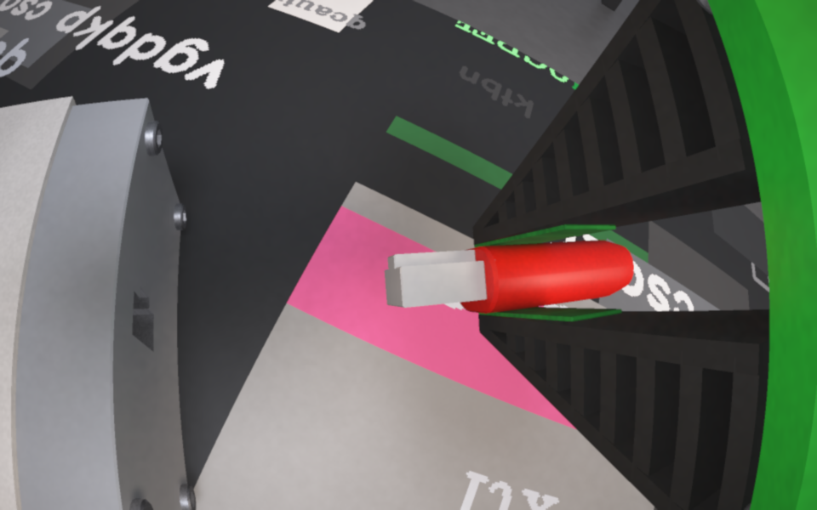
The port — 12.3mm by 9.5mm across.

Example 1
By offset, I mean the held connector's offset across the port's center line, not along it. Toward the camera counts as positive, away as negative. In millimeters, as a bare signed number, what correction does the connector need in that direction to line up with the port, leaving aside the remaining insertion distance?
-4.4

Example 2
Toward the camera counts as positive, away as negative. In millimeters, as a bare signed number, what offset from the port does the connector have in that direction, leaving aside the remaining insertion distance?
4.4

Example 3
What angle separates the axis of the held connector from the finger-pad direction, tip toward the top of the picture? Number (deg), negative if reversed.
-1

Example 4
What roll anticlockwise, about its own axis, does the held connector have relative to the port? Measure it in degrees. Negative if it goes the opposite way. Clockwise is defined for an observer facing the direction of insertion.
21

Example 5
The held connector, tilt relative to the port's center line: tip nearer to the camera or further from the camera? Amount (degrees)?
2 degrees further

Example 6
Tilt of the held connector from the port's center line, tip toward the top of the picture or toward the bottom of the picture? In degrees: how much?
1 degree down

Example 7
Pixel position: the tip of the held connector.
[392, 287]

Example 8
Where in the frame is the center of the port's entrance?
[143, 323]

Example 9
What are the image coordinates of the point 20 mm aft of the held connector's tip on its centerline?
[496, 278]

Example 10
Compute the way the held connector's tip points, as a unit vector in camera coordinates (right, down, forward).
[-0.96, 0.06, -0.28]

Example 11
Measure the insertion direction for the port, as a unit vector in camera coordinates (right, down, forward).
[-0.95, 0.04, -0.31]

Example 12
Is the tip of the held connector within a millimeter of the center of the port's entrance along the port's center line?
No

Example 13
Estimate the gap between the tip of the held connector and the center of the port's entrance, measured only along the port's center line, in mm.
44.1

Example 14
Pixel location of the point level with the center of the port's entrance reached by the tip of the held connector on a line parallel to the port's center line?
[135, 301]
